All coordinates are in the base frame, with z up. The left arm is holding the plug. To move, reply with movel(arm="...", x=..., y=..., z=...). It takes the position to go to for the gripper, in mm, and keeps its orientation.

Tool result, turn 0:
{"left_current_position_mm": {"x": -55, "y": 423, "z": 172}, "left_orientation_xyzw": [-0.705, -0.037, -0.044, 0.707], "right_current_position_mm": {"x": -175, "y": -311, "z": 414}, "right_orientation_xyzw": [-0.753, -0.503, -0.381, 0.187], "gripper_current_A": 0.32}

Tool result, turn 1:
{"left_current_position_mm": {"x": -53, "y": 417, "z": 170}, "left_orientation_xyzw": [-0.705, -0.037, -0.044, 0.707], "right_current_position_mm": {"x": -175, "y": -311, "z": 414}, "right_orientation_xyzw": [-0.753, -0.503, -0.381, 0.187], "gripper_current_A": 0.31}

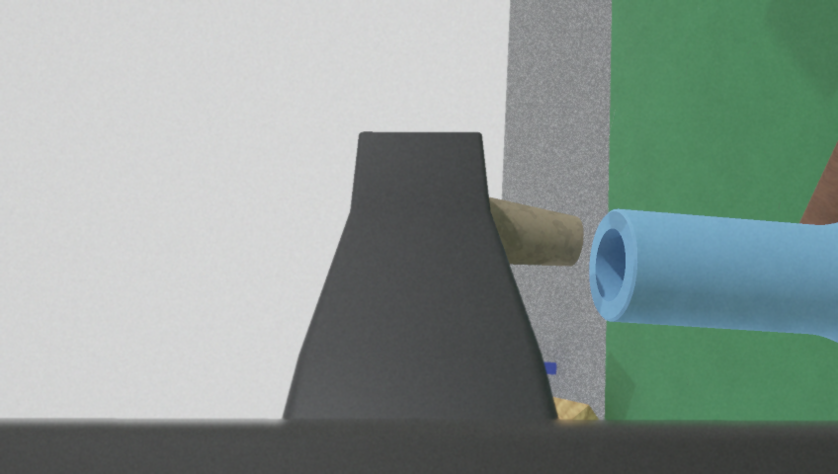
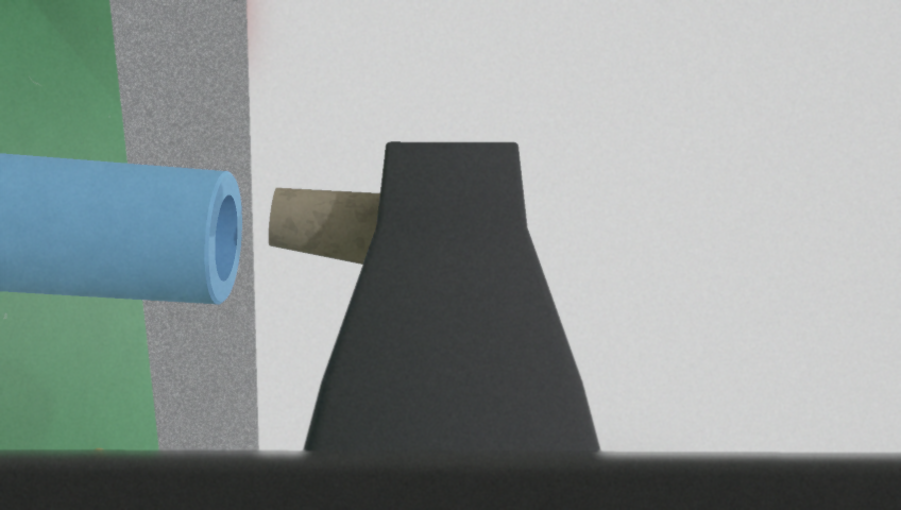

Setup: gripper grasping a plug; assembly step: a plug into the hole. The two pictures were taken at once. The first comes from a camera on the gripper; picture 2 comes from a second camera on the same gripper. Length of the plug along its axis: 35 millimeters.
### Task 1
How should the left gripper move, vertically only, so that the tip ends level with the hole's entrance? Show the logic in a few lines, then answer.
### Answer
Now at {"x": -53, "y": 417, "z": 170}
Move by {"x": 0, "y": 0, "z": -6}
x: -53 + 0 = -53
y: 417 + 0 = 417
z: 170 - 6 = 164
=> movel(arm="left", x=-53, y=417, z=164)
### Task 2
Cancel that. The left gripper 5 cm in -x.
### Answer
movel(arm="left", x=-103, y=417, z=170)
